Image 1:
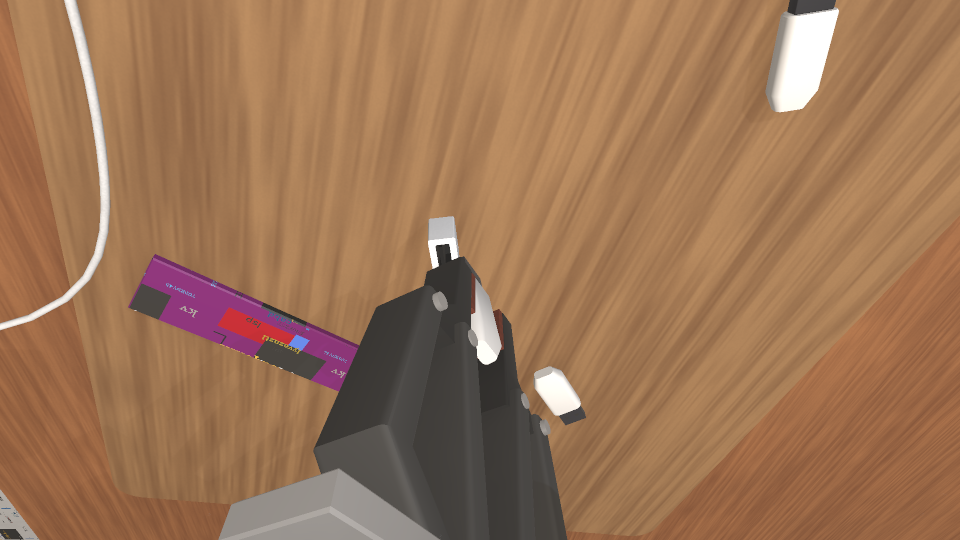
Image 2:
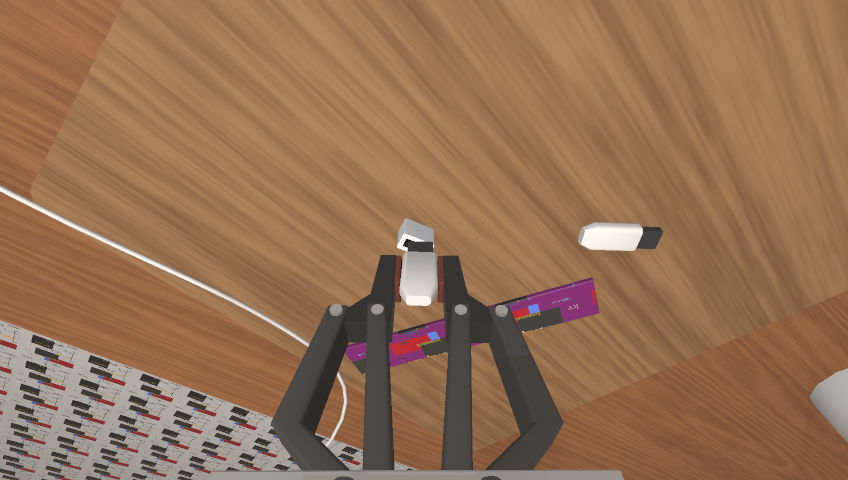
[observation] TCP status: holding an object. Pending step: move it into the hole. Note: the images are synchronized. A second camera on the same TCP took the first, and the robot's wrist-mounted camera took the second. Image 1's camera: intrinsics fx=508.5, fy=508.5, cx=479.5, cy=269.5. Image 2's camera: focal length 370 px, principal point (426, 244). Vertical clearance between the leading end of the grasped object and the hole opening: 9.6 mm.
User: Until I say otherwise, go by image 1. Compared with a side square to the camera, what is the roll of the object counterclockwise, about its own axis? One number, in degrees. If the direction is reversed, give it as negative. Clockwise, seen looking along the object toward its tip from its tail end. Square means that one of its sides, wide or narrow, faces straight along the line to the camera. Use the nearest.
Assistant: 20.8
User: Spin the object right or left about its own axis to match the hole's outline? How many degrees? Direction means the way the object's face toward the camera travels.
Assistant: right, 24.0 deg
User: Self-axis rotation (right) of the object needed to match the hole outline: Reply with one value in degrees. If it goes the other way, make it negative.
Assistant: 24.0
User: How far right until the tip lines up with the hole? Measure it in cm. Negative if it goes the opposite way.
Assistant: -0.79
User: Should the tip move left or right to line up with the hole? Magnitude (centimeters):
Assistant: left, 0.79 cm
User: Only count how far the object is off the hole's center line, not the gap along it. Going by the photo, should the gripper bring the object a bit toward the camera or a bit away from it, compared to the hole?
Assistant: A bit away from the camera, 1.2 mm.
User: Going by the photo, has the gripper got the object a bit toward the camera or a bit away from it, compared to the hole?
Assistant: A bit toward the camera, 1.2 mm.
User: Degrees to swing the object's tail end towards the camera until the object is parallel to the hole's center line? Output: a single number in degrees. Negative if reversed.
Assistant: -2.8
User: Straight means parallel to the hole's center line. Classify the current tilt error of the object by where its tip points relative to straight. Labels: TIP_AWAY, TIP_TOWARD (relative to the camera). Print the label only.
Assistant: TIP_AWAY
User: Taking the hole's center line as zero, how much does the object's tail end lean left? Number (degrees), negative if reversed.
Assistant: -3.9
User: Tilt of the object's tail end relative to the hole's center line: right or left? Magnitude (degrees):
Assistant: right, 3.9 deg
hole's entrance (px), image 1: (444, 258)
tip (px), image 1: (466, 270)
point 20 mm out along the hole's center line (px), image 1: (445, 292)
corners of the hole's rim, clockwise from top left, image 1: (435, 245), (449, 243), (453, 271), (439, 272)
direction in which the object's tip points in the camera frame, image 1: [-0.14, -0.56, 0.82]
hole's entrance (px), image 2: (415, 246)
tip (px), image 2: (420, 245)
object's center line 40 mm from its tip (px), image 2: (418, 296)
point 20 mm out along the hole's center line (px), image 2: (414, 270)
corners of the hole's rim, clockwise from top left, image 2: (406, 238), (428, 246), (424, 254), (402, 245)
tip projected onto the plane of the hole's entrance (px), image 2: (420, 234)
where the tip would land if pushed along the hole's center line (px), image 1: (465, 254)
